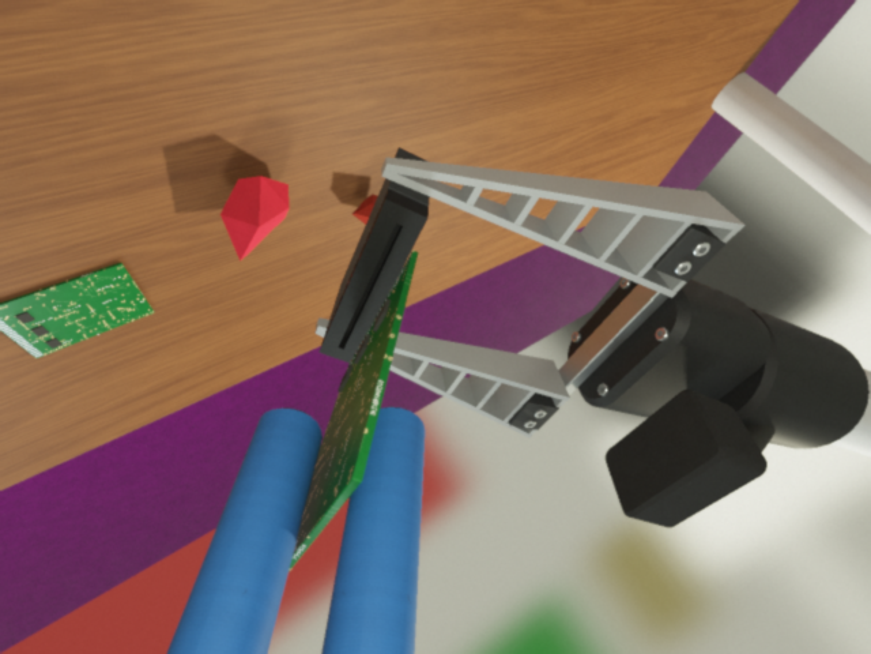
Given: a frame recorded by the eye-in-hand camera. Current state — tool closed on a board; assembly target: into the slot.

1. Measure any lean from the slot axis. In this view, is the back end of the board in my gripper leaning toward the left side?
Yes
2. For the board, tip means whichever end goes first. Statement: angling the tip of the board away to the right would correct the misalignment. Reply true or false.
false
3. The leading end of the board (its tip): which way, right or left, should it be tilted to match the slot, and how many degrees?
Left, 4°
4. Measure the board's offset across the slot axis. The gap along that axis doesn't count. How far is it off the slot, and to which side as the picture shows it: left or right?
4.8 mm to the right
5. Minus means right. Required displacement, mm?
4.8 mm
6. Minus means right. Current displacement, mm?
-4.8 mm
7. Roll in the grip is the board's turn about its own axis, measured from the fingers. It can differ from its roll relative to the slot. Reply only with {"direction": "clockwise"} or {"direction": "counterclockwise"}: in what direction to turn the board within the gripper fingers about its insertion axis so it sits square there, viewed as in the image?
{"direction": "counterclockwise"}
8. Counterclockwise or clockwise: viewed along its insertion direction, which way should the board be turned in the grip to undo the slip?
It should be turned counterclockwise in the grip.
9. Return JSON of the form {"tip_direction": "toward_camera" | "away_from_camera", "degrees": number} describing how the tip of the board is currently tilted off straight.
{"tip_direction": "toward_camera", "degrees": 3}
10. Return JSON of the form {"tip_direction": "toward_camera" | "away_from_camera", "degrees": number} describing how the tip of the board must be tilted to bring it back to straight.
{"tip_direction": "away_from_camera", "degrees": 3}
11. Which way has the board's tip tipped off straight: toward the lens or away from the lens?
Toward the lens, by 3°.
